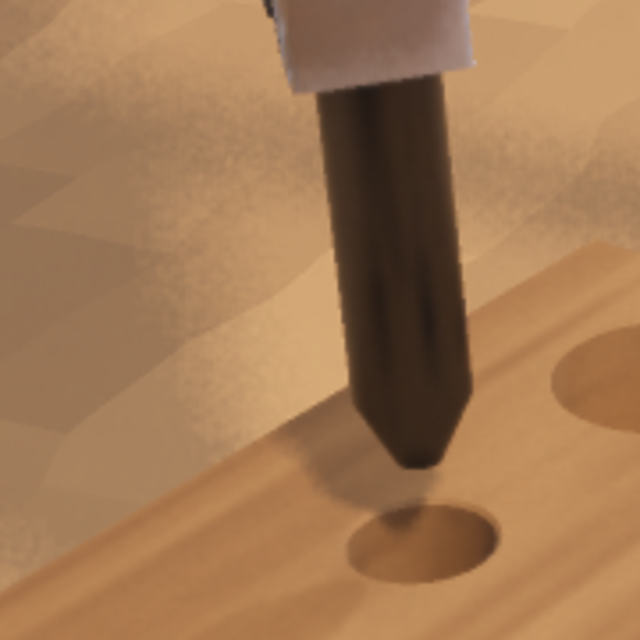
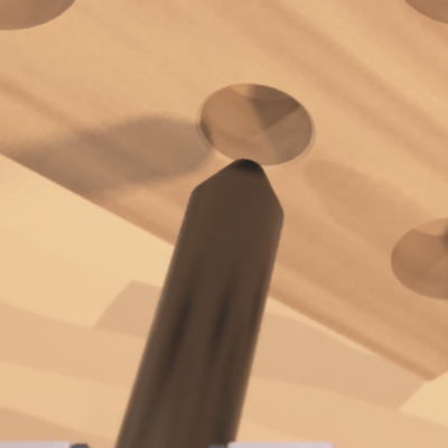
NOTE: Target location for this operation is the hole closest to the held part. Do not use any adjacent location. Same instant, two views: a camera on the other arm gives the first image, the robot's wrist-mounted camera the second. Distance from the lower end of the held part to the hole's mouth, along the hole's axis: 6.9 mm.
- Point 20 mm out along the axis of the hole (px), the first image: (397, 310)
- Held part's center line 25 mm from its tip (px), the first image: (385, 149)

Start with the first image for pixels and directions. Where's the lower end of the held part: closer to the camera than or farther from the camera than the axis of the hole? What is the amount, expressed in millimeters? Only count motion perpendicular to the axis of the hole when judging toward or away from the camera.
Farther, 0.3 mm

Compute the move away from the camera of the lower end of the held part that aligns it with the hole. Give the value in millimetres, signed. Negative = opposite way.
-0.3
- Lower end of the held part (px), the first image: (419, 460)

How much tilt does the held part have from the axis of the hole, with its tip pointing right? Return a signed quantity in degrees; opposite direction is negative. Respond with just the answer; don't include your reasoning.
+0.2
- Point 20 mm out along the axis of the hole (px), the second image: (239, 272)
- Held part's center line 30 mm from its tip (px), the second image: (182, 424)
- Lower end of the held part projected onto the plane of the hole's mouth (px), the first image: (427, 536)
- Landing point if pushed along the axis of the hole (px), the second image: (252, 125)

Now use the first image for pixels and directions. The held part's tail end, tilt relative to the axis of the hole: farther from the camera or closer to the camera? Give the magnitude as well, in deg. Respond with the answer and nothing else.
Farther, 5.4°

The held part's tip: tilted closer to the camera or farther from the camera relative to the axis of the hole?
Closer
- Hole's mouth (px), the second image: (256, 129)
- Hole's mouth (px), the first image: (421, 539)
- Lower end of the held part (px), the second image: (247, 171)

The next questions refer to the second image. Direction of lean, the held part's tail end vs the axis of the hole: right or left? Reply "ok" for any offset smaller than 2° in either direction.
Left

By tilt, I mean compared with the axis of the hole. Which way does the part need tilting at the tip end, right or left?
Left
